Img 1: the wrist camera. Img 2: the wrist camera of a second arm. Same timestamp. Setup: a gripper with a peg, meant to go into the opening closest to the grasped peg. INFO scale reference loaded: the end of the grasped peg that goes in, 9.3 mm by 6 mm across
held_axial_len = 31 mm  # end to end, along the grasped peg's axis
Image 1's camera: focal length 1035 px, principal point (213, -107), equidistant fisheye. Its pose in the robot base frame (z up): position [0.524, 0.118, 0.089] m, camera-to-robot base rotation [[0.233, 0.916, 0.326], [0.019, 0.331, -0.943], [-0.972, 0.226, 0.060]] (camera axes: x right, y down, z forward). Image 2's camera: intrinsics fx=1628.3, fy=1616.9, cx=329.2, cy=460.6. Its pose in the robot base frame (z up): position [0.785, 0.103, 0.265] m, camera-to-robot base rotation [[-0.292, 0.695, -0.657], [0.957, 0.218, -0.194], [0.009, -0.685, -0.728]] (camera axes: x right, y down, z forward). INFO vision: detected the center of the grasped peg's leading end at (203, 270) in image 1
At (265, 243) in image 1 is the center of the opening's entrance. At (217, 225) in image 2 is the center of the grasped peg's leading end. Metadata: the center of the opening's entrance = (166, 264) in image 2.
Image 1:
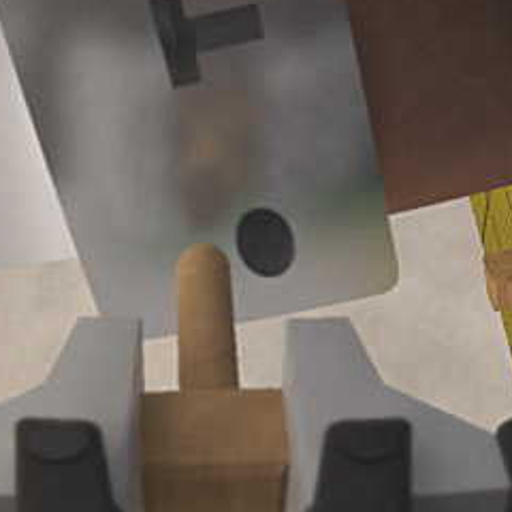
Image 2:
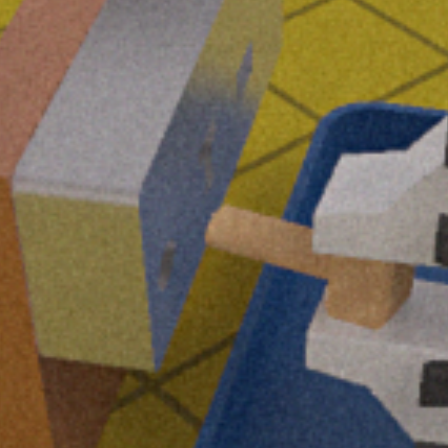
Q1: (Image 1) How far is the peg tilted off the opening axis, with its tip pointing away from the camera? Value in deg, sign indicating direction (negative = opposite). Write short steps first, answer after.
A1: Tip at (203, 270)
30 mm back along its center line: (215, 499)
If it were straight, that would be at (198, 457)
The difference has a component of 47.3 px farther from the camera
At about 7.51 px/mm, that's 47.3 / 7.51 = 6.3 mm
Its back end leans asin(6.3 / 30) = 12° that way, so its tip points closer to the camera
=> -12

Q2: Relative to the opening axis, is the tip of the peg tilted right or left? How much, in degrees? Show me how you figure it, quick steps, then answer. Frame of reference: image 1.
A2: Tip at (203, 270)
30 mm back along its center line: (215, 499)
If it were straight, that would be at (198, 457)
The difference has a component of 14.7 px right
At about 11.33 px/mm, that's 14.7 / 11.33 = 1.3 mm
Its back end leans asin(1.3 / 30) = 2° that way, so its tip points left
=> left, 2°

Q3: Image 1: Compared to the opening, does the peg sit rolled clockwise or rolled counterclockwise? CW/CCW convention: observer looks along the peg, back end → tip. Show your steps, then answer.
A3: Across its tip, its midline runs from (176, 271) to (230, 269)
Matched to the opening, that would run from (177, 275) to (229, 265)
So it's rolled about 13° clockwise
=> clockwise

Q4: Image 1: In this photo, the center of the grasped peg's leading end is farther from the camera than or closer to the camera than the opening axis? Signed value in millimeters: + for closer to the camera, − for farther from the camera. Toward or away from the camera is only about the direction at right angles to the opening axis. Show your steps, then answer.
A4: Image 1: tip at (203, 270), opening at (265, 243)
Image 2: tip at (217, 225), opening at (166, 264)
Let g be the gap along the axis, d the offset away from image 1's camera, and s the offset to the right in image 1
s ≈ -7.2 mm
In image 1 it looks 2.6 mm out along the axis: 0.54 g + 0.84 d + 0.04 s = 2.6
In image 2 it looks 7.1 mm out along the axis: 0.97 g - 0.2 d + 0.11 s = 7.1
Solving: g = 7.8 mm, d = -1.6 mm
=> 1.6
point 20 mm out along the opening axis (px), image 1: (272, 346)
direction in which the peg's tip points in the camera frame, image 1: [-0.04, -0.43, 0.90]
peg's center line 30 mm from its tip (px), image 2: (396, 275)
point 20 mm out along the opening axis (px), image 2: (290, 280)
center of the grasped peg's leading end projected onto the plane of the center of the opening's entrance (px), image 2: (168, 219)
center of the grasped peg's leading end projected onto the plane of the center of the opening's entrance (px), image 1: (204, 233)

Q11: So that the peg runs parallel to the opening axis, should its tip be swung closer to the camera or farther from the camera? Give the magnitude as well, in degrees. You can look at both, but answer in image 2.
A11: closer, 10°

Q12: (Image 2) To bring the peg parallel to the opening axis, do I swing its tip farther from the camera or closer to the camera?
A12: closer

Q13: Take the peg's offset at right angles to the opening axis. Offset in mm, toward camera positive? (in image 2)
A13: 2.0 mm

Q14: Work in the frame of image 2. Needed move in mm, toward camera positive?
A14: -2.0 mm
